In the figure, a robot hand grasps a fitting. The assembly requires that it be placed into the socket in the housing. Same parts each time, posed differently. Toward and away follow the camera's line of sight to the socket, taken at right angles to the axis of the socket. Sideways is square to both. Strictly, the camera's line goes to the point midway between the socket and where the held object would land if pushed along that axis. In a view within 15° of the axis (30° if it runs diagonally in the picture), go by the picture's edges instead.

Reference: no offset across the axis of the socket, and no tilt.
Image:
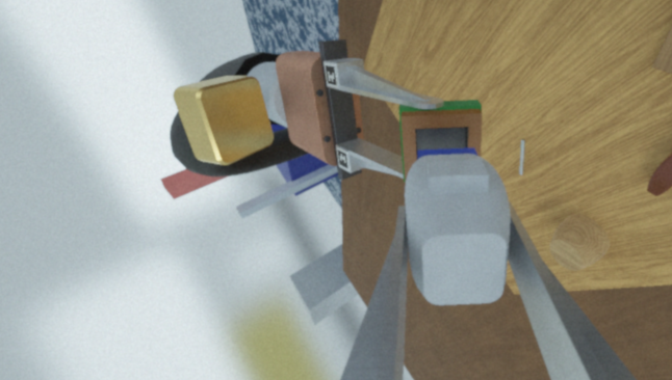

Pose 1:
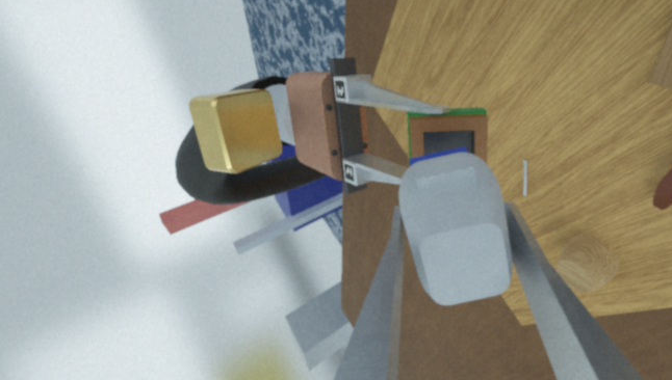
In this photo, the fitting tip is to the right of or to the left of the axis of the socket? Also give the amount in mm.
left, 5.5 mm
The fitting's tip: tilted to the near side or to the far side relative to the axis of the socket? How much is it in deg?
near side, 4°
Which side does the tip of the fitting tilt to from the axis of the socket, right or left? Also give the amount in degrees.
left, 1°
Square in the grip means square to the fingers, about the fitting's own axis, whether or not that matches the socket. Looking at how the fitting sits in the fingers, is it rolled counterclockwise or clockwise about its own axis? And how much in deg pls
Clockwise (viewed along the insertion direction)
counterclockwise, 10°
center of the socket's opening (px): (449, 155)
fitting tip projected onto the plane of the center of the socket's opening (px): (438, 158)

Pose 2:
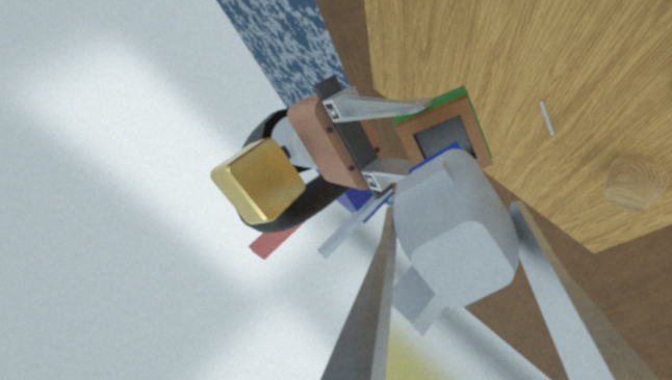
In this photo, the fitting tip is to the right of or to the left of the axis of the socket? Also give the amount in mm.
left, 2.1 mm
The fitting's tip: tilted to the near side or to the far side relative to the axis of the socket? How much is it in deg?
far side, 2°
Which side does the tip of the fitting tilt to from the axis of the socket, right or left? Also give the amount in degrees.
0°
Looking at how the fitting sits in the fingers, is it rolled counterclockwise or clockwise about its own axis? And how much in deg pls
counterclockwise, 31°
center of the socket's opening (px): (445, 146)
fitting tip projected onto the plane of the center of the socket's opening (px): (442, 150)

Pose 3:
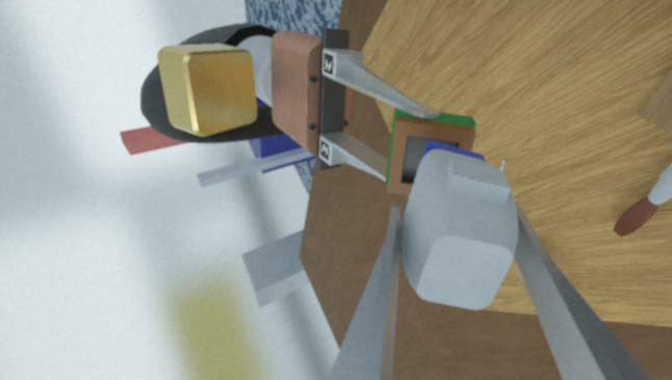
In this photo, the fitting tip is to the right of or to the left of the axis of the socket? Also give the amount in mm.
right, 7.6 mm
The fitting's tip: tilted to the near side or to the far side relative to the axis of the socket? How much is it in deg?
near side, 2°
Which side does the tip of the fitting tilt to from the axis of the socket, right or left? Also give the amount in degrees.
right, 1°
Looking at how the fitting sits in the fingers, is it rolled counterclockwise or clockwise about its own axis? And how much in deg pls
clockwise, 18°
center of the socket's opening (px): (429, 163)
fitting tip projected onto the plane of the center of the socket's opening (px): (443, 152)

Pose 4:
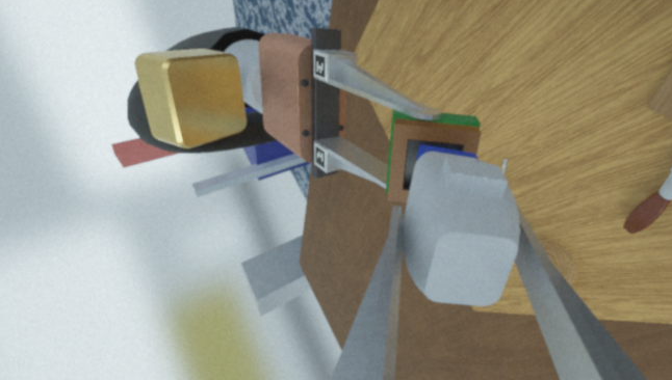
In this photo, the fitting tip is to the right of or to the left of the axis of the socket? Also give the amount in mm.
right, 3.5 mm
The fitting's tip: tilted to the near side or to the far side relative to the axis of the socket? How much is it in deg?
near side, 1°
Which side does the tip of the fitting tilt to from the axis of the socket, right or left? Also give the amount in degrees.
left, 2°
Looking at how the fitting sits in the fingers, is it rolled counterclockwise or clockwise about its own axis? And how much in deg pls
clockwise, 14°
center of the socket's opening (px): (432, 167)
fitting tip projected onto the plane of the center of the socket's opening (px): (439, 163)

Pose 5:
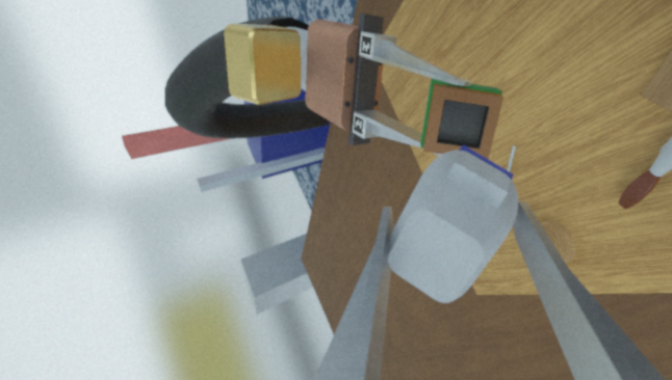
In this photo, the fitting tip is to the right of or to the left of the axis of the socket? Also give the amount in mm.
left, 5.2 mm
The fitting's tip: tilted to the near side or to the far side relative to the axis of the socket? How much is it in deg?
far side, 12°
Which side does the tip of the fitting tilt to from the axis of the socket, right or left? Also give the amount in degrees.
right, 17°
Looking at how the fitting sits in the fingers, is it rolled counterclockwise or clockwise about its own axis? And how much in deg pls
clockwise, 29°
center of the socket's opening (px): (462, 124)
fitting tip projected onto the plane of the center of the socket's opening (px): (459, 141)

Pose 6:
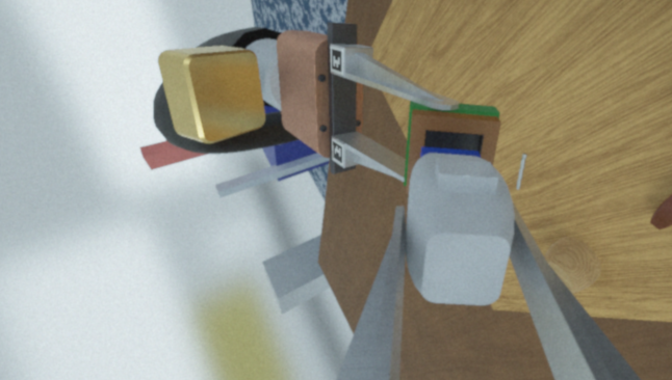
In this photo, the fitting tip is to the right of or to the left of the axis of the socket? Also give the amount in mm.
left, 3.2 mm
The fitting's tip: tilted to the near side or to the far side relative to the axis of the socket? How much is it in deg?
0°
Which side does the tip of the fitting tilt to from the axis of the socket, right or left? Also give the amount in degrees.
left, 1°
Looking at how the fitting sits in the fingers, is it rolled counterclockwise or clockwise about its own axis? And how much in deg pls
clockwise, 7°
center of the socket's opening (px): (451, 159)
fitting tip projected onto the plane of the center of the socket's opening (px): (445, 165)

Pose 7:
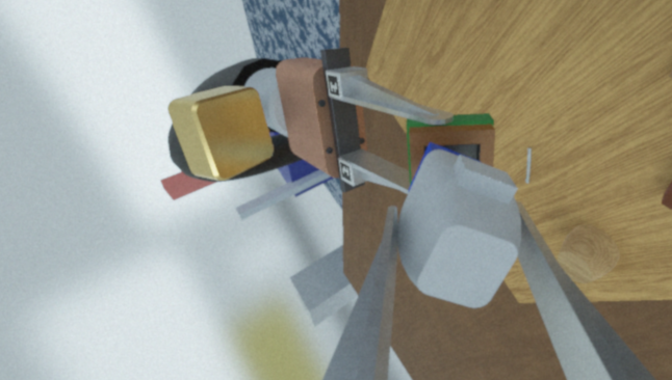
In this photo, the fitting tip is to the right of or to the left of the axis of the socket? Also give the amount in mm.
left, 4.1 mm
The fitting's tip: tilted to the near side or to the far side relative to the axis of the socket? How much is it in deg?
far side, 1°
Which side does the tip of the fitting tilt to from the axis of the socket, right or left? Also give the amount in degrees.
left, 2°
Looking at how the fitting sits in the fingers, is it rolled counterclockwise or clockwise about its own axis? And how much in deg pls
clockwise, 25°
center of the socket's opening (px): (452, 170)
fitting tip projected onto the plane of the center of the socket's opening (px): (442, 163)
